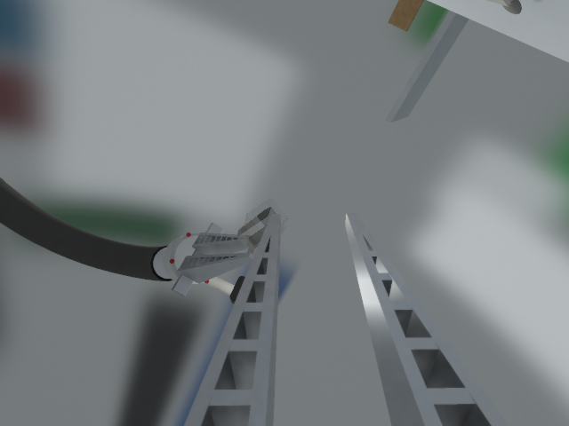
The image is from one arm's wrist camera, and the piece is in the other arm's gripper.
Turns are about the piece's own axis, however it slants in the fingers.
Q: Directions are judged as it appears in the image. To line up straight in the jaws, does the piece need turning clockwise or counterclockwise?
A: Counterclockwise
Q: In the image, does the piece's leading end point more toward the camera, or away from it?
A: Toward
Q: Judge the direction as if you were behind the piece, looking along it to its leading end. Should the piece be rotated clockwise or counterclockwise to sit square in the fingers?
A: Clockwise
